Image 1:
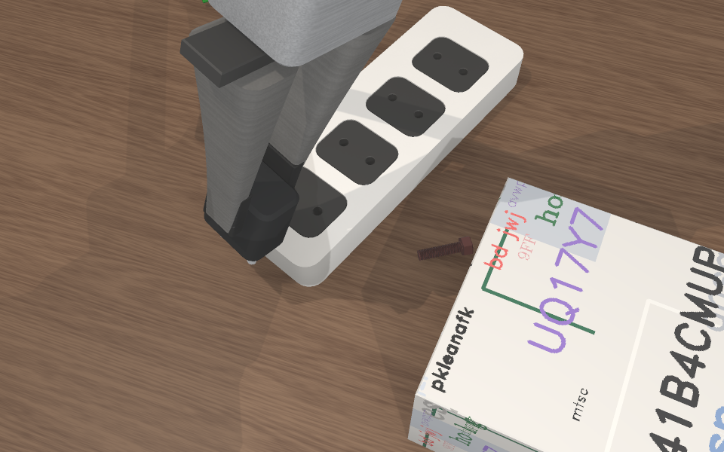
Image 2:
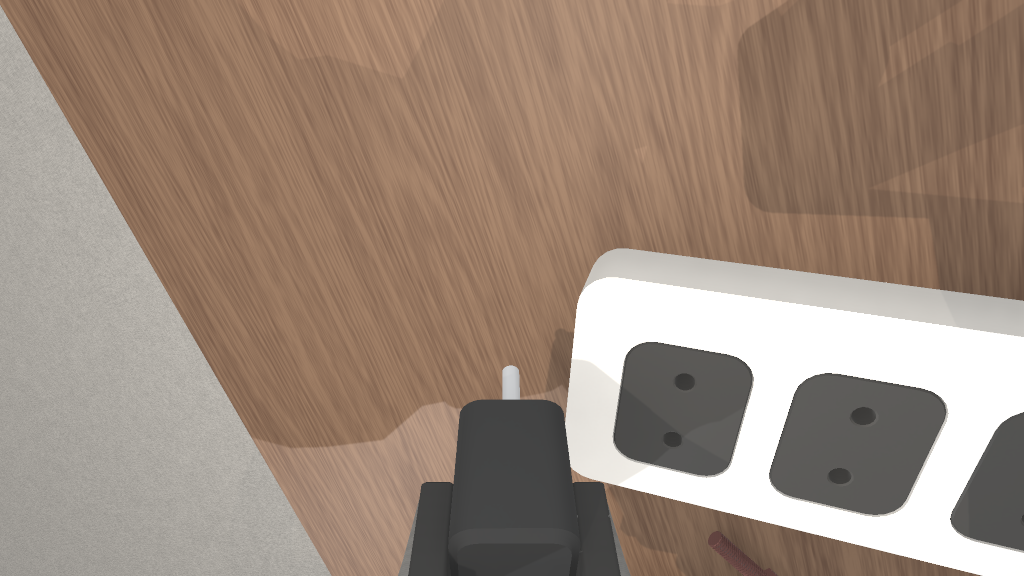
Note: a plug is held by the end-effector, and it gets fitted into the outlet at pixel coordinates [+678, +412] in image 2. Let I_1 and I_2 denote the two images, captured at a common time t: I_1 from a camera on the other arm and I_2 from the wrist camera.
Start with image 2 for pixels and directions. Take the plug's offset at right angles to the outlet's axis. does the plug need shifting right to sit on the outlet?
yes

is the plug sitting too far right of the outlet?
no

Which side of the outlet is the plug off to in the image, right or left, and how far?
Left, 44.0 mm

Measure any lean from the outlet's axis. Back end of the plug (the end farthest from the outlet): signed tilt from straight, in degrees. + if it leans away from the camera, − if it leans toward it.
8°

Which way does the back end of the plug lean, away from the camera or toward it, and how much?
Away from the camera, 8 degrees.

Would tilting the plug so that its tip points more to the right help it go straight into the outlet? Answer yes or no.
yes

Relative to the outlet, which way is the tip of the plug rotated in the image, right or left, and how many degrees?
Left, 19 degrees

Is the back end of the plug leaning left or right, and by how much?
Right, 19°
